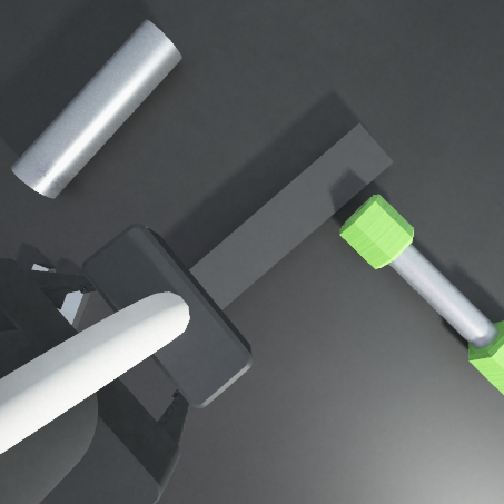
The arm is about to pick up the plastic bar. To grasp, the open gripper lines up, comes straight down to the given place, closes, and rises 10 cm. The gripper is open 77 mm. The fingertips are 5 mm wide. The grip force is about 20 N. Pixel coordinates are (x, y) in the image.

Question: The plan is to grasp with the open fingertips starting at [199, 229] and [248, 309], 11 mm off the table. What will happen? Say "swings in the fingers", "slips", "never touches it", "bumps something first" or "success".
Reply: success
